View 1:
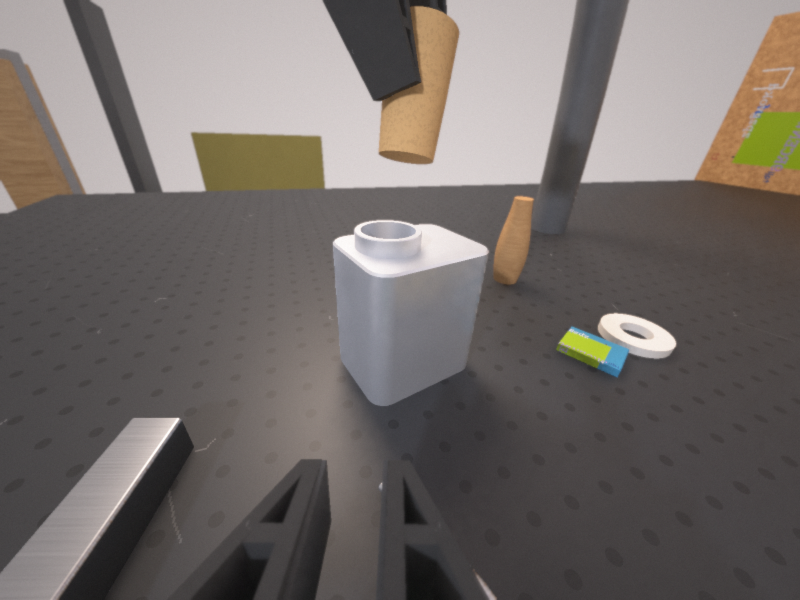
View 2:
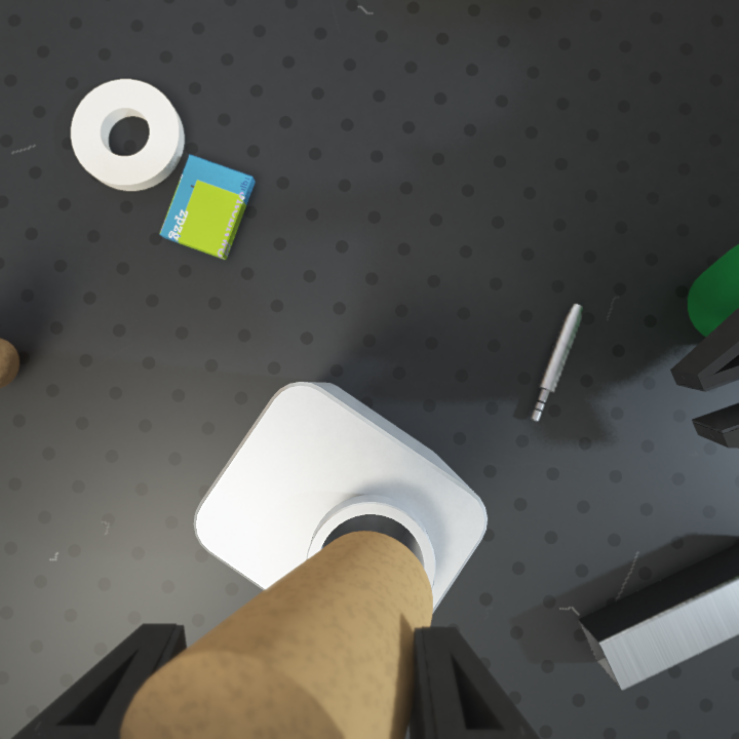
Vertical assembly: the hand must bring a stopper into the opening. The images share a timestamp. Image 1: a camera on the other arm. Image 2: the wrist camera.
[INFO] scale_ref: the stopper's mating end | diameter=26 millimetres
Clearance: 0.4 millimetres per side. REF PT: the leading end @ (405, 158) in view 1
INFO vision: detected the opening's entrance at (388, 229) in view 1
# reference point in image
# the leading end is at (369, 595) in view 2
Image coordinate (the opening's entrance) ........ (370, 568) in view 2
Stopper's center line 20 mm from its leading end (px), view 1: (413, 105)

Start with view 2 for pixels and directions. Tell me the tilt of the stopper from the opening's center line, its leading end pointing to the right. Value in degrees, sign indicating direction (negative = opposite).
17

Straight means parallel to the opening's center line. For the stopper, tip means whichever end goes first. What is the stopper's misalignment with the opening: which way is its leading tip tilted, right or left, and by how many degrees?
Right, 17 degrees
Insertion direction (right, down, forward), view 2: [0.00, 0.03, 1.00]
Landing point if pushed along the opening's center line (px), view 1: (402, 231)

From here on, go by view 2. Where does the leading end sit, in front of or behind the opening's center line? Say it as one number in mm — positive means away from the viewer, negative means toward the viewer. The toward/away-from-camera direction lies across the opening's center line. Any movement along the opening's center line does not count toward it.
-7.1

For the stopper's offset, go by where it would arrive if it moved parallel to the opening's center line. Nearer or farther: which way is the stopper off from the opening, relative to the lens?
Nearer
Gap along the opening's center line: 32.1 mm
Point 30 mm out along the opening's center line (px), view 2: (372, 628)
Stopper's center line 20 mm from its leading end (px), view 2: (331, 653)

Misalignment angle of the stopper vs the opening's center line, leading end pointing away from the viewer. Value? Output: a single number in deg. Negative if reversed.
0

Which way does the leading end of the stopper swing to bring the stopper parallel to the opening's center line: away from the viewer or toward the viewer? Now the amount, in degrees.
0 deg
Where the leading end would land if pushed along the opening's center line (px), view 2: (368, 539)
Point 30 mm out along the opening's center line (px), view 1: (389, 162)

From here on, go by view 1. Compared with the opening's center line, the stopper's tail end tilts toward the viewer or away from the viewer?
Away

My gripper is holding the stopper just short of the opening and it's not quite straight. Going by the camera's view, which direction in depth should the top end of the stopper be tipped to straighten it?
Toward the camera

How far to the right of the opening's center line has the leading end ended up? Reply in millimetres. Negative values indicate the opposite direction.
6.7

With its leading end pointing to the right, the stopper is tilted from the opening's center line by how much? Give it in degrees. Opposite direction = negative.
-6
